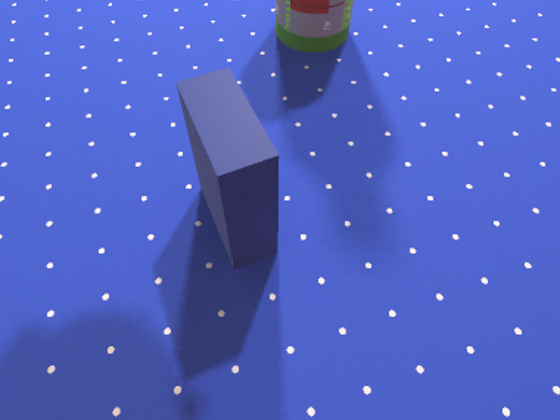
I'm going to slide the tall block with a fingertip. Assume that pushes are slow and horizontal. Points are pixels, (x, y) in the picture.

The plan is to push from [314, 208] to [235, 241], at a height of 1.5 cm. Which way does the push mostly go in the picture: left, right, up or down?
left

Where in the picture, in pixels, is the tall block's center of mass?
[231, 175]

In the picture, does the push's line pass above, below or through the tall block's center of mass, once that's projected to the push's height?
Below it

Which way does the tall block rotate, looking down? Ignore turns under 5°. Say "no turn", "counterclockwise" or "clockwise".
clockwise
